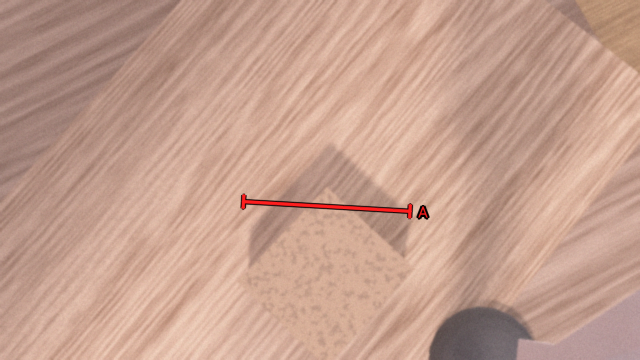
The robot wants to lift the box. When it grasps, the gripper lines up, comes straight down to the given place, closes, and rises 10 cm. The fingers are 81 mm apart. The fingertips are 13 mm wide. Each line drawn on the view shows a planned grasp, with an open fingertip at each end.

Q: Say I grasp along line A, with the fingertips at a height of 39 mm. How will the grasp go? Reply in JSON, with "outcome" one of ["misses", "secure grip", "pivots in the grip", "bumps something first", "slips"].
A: {"outcome": "slips"}

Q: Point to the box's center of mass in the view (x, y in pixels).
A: (326, 274)
